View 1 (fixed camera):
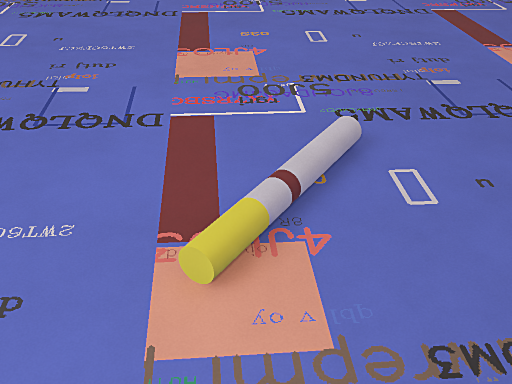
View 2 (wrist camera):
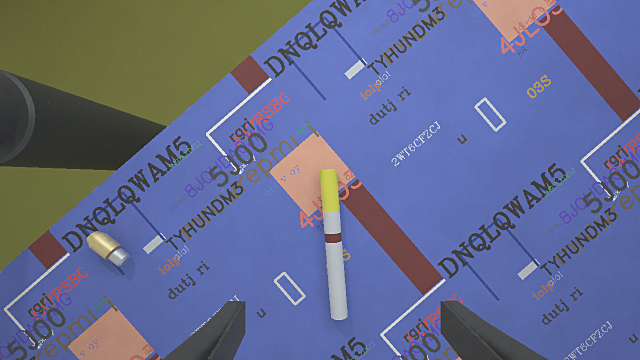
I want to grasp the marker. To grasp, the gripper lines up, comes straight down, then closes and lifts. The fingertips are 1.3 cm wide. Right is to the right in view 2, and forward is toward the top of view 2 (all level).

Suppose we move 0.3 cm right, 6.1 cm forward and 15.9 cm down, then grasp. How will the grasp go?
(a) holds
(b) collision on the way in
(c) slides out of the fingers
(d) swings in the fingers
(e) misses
a

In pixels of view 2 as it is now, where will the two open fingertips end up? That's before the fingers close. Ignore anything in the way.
(291, 171) and (371, 171)
